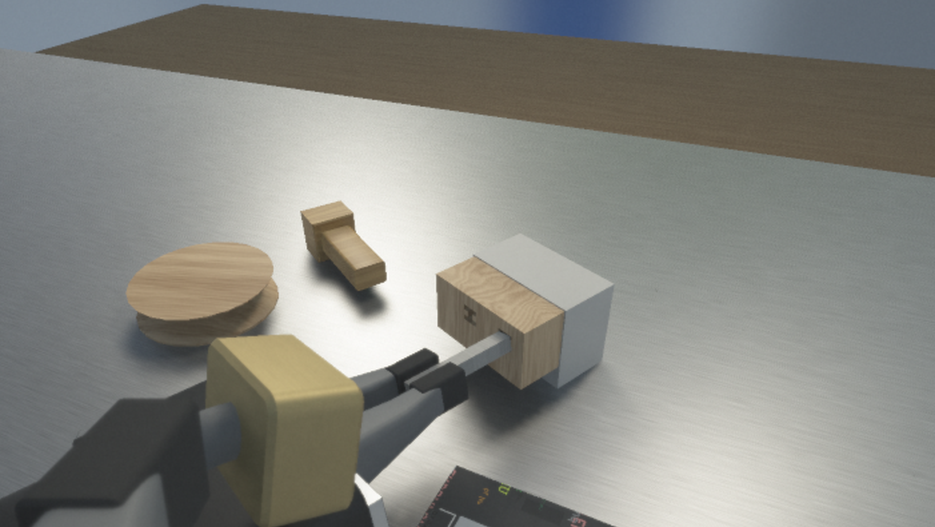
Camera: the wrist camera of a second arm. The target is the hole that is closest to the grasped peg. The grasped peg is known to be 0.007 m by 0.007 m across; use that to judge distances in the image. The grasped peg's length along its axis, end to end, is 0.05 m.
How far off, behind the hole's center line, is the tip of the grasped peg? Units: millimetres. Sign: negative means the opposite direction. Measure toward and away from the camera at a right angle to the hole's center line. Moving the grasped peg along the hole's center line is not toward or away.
-0.5

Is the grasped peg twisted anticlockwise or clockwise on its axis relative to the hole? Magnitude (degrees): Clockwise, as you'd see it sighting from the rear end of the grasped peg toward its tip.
Unclear from this view: somewhere between 17.0 degrees clockwise and 18.0 degrees anticlockwise. A closer look or another angle would help.
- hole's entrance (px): [504, 339]
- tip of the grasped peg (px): [505, 340]
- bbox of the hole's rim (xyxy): [498, 328, 510, 350]
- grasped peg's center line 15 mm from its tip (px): [478, 355]
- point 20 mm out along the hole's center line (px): [468, 359]
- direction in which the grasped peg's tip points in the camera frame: [0.78, -0.39, 0.49]
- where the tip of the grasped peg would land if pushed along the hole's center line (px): [505, 340]
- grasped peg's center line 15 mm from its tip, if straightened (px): [478, 355]
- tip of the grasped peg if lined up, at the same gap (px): [504, 340]
